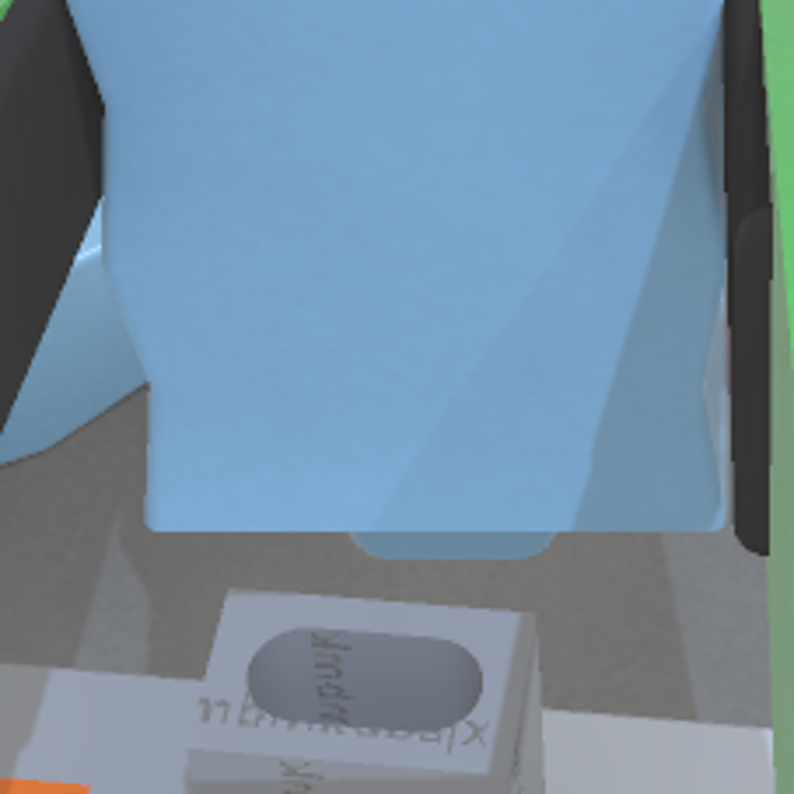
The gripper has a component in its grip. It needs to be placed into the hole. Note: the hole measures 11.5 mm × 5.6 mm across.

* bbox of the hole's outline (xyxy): [246, 627, 482, 732]
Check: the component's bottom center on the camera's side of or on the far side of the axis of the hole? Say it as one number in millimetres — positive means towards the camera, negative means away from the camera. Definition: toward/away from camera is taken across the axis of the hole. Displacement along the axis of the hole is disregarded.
-1.5
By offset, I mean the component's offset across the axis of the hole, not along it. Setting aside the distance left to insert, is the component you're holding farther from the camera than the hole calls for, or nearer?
Farther
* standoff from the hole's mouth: 8.9 mm
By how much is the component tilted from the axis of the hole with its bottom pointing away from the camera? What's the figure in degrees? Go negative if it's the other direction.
0.0
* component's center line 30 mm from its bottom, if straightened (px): (419, 56)
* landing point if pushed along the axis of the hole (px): (462, 643)
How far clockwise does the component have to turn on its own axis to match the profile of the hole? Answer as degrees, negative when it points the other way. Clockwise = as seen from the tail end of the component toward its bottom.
5.9
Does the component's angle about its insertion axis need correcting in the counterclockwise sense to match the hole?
No.
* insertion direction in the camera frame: [0.00, 0.76, 0.65]
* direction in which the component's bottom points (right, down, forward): [0.00, 0.76, 0.65]
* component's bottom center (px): (454, 526)
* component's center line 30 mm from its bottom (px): (419, 56)
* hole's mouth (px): (364, 679)
